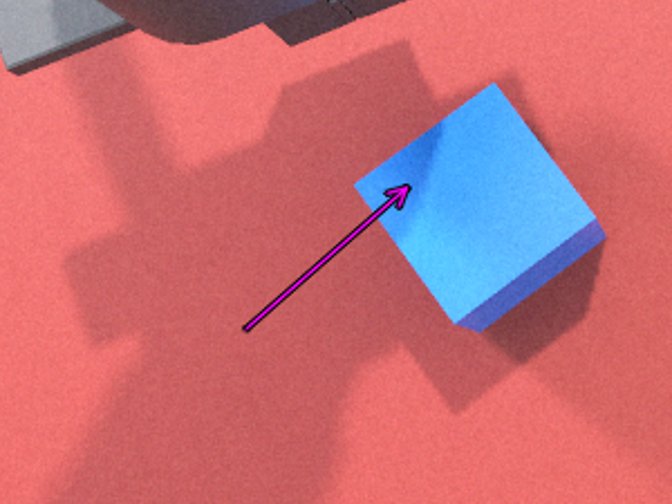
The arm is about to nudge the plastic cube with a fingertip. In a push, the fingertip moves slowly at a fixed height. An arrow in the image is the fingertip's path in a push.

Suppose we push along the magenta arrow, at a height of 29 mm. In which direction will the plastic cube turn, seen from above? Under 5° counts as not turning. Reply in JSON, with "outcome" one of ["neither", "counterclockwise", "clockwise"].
{"outcome": "clockwise"}
